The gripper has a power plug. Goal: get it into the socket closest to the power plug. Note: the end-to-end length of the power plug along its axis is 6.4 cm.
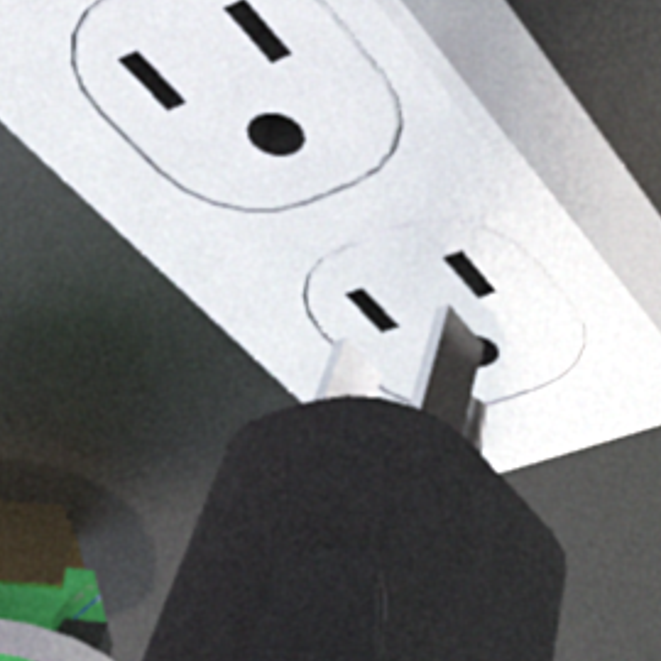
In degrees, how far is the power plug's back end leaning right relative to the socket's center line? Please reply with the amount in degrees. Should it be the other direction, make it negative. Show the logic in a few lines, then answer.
Tip at (437, 371)
20 mm back along its center line: (391, 541)
If it were straight, that would be at (413, 546)
The difference has a component of 22.6 px left
At about 11.06 px/mm, that's 22.6 / 11.06 = 2.0 mm
Its back end leans asin(2.0 / 20) = 6° that way, so its tip points right
Answer: -6

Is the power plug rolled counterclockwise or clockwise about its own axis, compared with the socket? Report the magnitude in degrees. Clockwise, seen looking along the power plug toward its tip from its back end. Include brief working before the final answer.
Across its tip, its midline runs from (381, 387) to (495, 354)
Matched to the socket, that would run from (380, 386) to (496, 355)
So it's rolled about 1° counterclockwise
Answer: counterclockwise, 1 degree

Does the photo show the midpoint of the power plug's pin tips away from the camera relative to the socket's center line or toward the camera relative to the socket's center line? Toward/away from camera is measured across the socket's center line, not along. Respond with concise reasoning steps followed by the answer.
Tip at (437, 371), socket at (445, 320)
Gap along the axis ≈ 10.9 mm
Pushed straight in, it lands at (448, 291)
Its miss has a component of 29.8 px toward the camera
Scale that way ≈ 6.06 px/mm
Offset = 29.8 / 6.06 = 4.9 mm
Answer: toward
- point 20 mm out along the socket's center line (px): (425, 475)
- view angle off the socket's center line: 50 degrees
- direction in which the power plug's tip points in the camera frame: [0.15, -0.63, 0.76]
